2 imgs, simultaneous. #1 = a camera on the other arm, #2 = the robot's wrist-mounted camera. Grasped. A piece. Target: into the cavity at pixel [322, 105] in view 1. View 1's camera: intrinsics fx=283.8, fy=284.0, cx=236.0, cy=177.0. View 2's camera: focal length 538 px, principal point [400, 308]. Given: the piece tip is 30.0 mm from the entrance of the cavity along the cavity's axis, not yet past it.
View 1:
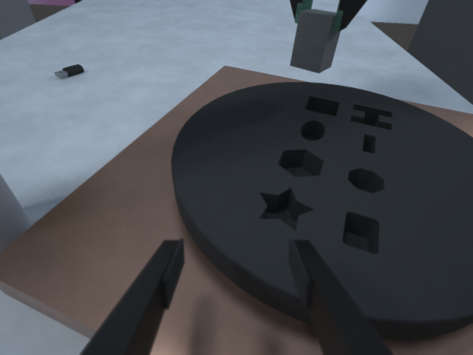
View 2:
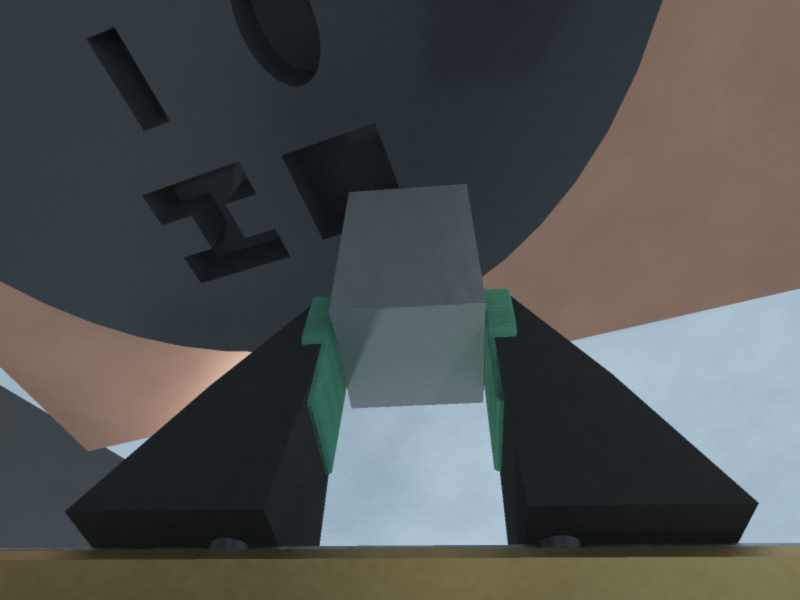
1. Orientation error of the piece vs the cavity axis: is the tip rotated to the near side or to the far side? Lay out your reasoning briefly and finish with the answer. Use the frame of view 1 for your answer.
If it were straight, the piece would be seen about 70° from end-on
It's seen about 76° from end-on
Its rear end leans 76 - 70 = 6° to the far side, so its tip points to the near side
Answer: near side

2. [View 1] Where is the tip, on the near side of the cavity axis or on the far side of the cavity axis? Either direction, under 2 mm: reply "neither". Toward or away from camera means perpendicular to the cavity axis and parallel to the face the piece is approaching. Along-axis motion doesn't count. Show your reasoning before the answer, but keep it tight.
View 1: tip at [310, 66], cavity at [322, 105]
View 2: tip at [411, 237], cavity at [347, 185]
Let g be the gap along the axis, d the offset away from view 1's camera, and s the offset to the right in view 1
s ≈ -17.7 mm
In view 1 it looks 30.2 mm out along the axis: 0.9 g + 0.44 d + 0.02 s = 30.2
In view 2 it looks 18.5 mm across the axis (right is positive): 0.68 d - 0.73 s = 18.5
Solving: g = 29.9 mm, d = 8.2 mm
Answer: far side

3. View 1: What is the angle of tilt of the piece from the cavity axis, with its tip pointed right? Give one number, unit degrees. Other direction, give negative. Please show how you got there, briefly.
Tip at [310, 66]
30 mm back along its center line: [319, 28]
If it were straight, that would be at [318, 28]
The difference has a component of 0.4 px right
At about 1.27 px/mm, that's 0.4 / 1.27 = 0.3 mm
Its rear end leans asin(0.3 / 30) = 1° that way, so its tip points left
Answer: -1

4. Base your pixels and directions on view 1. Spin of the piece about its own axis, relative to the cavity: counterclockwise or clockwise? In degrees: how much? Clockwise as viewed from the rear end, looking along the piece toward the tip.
15° clockwise

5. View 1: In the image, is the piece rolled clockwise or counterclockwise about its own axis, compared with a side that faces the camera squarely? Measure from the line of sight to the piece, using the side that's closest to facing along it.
clockwise

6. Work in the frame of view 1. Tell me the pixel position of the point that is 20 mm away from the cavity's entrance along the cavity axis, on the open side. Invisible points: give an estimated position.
[327, 84]

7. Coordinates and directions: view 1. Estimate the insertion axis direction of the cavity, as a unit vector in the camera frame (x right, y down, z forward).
[-0.04, 0.74, 0.67]

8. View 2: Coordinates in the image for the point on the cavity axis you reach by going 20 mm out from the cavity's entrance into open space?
[337, 216]

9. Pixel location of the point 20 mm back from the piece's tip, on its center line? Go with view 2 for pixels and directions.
[411, 289]

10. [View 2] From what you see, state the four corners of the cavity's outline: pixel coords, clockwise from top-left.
[281, 155], [375, 122], [409, 213], [322, 239]

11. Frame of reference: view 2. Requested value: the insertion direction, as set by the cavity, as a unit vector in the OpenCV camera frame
[0.04, -0.59, 0.81]

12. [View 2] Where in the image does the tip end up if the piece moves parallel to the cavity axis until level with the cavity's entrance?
[414, 186]

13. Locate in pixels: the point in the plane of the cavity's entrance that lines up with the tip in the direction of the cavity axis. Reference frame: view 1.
[303, 98]
